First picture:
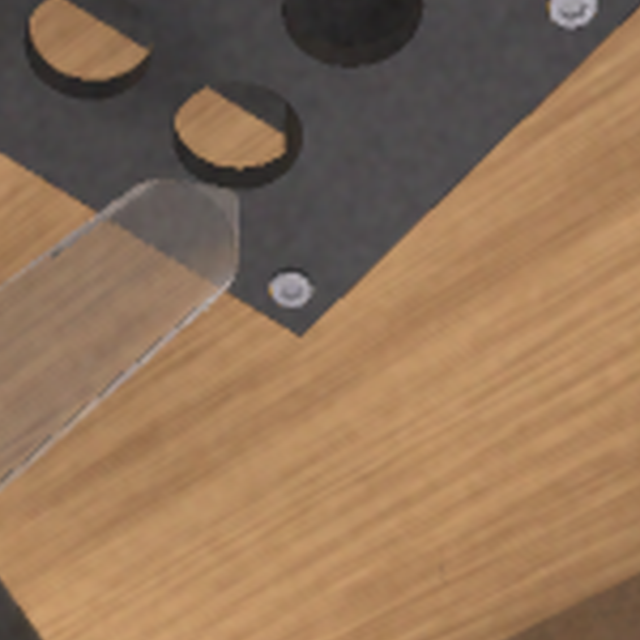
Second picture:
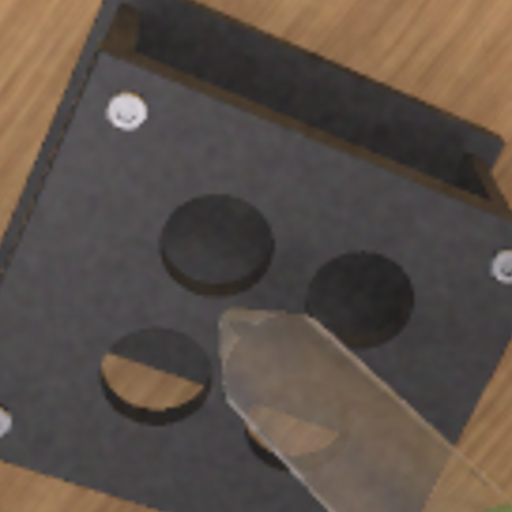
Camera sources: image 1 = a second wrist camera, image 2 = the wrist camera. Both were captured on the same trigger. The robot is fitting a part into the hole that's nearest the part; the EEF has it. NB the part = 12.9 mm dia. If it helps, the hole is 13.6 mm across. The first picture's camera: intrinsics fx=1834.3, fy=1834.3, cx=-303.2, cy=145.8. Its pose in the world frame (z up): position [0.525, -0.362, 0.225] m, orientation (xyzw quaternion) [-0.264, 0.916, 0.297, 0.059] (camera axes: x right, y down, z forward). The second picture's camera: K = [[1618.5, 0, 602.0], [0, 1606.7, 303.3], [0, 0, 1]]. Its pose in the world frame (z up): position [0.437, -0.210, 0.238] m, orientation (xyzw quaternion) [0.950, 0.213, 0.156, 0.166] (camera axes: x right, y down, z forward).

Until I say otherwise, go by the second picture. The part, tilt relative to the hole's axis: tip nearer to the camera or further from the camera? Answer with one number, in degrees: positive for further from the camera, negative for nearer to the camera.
-6
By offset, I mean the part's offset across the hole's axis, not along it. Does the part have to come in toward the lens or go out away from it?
in
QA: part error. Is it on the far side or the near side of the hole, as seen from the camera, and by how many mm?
Far side, 2.5 mm
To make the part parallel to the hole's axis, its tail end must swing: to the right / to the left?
Left
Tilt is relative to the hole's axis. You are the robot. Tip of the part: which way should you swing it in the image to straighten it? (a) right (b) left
a
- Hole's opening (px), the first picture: (236, 137)
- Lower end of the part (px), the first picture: (223, 202)
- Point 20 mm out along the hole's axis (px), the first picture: (231, 240)
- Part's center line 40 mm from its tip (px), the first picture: (26, 362)
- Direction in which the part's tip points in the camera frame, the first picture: [0.62, -0.31, 0.72]
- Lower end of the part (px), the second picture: (232, 321)
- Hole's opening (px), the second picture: (217, 246)
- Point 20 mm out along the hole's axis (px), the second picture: (219, 309)
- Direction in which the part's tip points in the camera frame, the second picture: [-0.59, -0.42, 0.69]
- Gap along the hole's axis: 17.5 mm
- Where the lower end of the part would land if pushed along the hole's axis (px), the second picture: (229, 265)
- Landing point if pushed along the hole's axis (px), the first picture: (228, 114)
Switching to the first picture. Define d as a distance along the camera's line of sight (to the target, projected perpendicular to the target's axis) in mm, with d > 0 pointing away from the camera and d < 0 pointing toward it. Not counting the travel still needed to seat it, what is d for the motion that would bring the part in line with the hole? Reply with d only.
2.7
